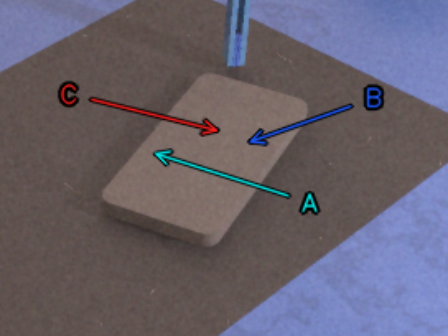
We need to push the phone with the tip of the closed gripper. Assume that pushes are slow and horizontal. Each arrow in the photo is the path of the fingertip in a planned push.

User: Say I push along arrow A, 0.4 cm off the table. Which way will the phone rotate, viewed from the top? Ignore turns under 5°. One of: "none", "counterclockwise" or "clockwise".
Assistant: clockwise
